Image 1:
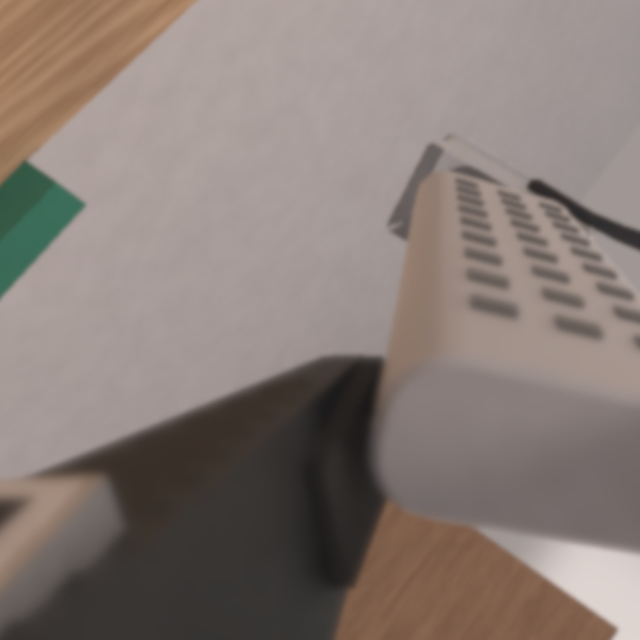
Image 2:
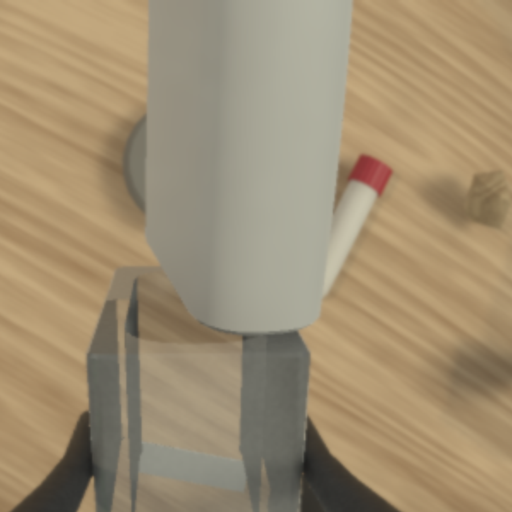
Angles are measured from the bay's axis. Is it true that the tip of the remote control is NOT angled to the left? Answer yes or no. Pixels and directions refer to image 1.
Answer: no
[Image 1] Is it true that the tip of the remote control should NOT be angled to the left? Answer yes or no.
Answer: yes
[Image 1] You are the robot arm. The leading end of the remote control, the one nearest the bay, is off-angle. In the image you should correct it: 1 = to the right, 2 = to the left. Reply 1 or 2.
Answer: 1
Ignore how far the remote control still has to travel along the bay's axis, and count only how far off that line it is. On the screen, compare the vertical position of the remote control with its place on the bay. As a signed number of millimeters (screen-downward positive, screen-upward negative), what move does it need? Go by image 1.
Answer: +3.9 mm
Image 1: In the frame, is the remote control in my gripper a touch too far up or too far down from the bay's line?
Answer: up
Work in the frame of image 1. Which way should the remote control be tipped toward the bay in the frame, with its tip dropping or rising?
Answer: dropping
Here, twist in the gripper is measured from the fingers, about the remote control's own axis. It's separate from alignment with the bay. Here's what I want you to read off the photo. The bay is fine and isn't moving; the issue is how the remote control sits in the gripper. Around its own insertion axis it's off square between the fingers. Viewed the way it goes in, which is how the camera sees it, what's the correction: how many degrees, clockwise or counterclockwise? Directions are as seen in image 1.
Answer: 19.1 degrees counterclockwise
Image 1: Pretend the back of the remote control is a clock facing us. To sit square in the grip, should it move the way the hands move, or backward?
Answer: It should move backward, 19.1°.
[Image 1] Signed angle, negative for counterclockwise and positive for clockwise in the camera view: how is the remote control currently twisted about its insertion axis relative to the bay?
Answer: -13.5°
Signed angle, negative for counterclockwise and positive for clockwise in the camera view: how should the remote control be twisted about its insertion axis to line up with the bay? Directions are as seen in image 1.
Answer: 13.5°
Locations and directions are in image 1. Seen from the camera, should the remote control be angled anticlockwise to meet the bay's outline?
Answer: No
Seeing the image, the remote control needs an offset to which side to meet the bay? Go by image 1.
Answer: The left
